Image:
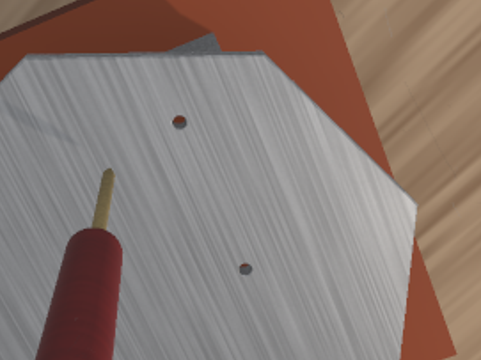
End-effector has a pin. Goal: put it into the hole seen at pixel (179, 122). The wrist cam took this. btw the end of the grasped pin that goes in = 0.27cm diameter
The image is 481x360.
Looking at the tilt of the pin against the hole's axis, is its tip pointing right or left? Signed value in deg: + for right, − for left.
+1
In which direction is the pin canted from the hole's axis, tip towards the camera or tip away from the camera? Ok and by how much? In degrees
away, 5 degrees
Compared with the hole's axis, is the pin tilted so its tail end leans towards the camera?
yes
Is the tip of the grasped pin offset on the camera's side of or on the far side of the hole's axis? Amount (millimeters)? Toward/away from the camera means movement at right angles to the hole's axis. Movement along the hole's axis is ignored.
far side, 8.7 mm
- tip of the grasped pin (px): (110, 168)
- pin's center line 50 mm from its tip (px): (84, 307)
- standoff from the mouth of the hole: 4.1 mm
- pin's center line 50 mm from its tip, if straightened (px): (93, 332)
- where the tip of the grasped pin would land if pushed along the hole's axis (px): (110, 159)
